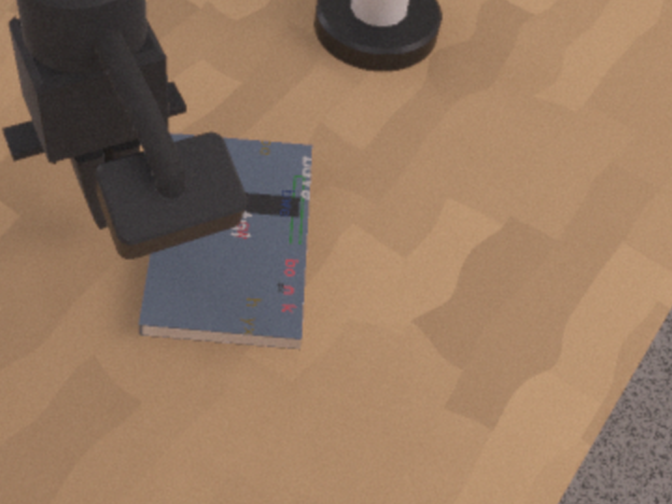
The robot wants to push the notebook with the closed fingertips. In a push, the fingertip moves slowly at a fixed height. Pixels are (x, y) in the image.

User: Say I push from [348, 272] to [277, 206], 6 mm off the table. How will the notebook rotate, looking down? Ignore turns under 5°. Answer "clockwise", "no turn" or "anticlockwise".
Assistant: anticlockwise
